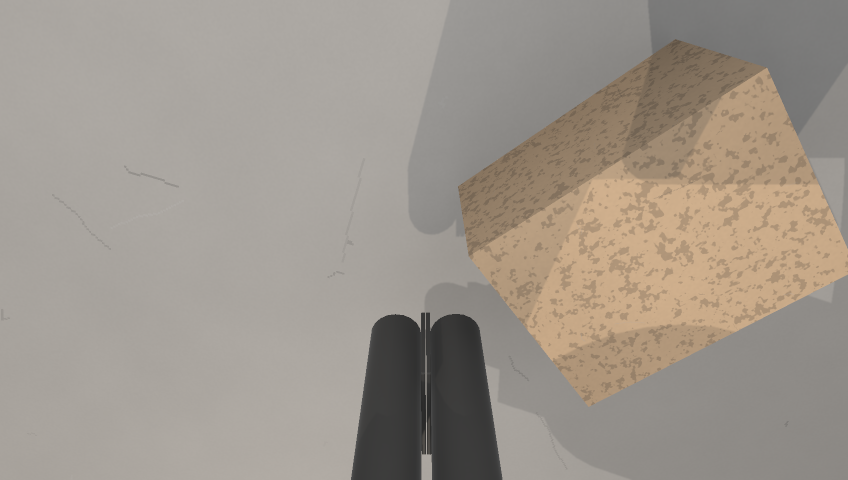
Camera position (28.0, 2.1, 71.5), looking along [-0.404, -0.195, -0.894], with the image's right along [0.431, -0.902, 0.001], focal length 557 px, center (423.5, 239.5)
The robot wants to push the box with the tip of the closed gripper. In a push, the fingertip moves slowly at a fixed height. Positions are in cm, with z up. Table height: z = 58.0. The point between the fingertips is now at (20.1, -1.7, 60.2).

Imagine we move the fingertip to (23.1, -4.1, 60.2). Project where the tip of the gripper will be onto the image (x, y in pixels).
(570, 296)

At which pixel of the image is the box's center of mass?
(632, 222)

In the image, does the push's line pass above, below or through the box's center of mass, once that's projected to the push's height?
Below it

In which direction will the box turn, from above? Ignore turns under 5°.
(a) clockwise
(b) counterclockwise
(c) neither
b
